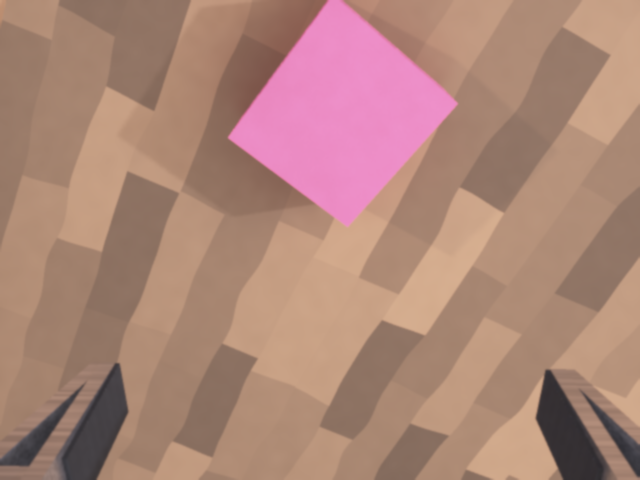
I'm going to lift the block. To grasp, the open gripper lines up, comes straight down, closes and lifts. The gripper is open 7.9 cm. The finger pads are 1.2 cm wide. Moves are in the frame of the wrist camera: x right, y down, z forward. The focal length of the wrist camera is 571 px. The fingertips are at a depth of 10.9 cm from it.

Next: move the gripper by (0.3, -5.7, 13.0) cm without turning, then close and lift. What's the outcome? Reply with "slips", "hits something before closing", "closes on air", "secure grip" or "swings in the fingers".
slips

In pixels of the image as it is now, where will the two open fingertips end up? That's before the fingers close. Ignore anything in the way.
(237, 171) and (426, 172)

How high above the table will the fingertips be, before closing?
1.3 cm
